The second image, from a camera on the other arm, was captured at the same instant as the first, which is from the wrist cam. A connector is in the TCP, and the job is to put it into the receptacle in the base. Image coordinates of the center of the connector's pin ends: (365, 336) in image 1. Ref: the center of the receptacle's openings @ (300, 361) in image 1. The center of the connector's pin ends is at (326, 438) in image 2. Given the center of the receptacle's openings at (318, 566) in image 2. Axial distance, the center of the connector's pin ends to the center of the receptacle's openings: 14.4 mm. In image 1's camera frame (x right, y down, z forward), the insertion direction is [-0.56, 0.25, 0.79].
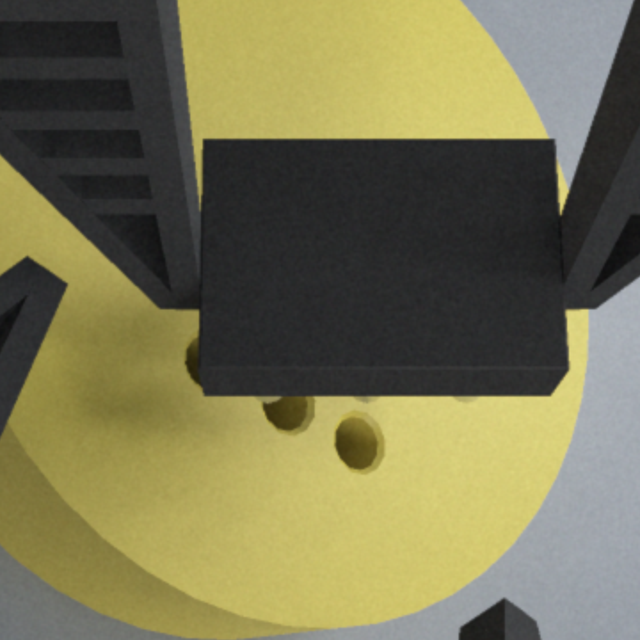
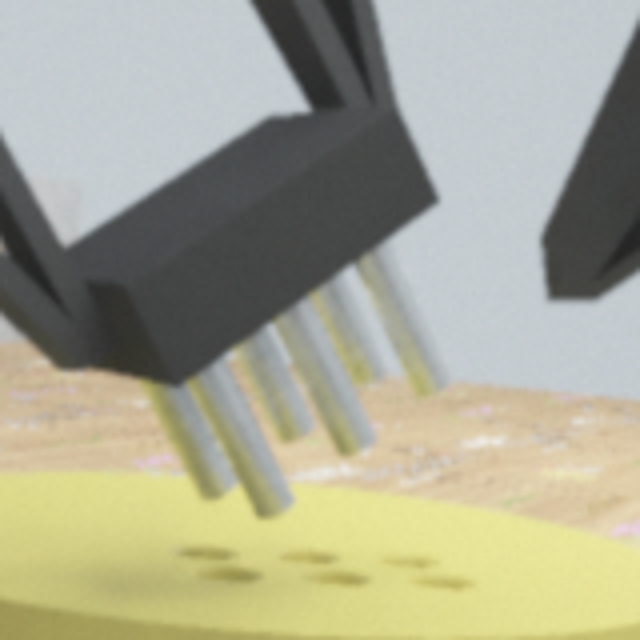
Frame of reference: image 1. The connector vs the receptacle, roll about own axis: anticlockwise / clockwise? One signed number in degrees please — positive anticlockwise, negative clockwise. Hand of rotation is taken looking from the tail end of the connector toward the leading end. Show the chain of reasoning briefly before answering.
Across its leading end, its midline runs from (254, 336) to (477, 336)
Matched to the receptacle, that would run from (260, 302) to (472, 370)
So it's rolled about 19° anticlockwise
Answer: 19
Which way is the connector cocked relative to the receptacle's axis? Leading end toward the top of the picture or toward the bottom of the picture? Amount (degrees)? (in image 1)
14° down
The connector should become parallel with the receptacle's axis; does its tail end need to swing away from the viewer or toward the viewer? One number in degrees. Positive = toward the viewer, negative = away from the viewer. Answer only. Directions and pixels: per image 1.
-31
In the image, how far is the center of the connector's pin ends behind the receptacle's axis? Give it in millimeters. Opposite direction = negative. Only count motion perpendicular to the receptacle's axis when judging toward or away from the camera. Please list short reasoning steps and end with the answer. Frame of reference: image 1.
Image 1: leading end at (365, 336), receptacle at (300, 361)
Image 2: leading end at (326, 438), receptacle at (318, 566)
Let g be the gap along the axis, d the offset away from image 1's camera, and s the offset downward in image 1
s ≈ -0.2 mm
In image 1 it looks 8.6 mm out along the axis: 0.6 g + 0.8 d = 8.6
In image 2 it looks 14.1 mm out along the axis: 0.98 g + 0.15 d - 0.09 s = 14.1
Solving: g = 14.4 mm, d = 0.0 mm
Answer: 0.0
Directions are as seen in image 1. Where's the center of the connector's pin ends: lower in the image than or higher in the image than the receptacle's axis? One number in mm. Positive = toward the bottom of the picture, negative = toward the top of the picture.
-0.2
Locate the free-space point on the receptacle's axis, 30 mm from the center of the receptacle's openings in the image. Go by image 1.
(448, 306)
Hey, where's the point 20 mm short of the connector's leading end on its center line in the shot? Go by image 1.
(375, 285)
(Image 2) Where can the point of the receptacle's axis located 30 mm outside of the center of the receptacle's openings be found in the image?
(337, 299)
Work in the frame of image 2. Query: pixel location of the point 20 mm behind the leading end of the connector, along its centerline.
(251, 285)
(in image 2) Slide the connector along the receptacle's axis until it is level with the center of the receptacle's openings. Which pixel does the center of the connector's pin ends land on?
(317, 566)
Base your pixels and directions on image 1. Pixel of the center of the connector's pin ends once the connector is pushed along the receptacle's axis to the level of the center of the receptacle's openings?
(299, 360)
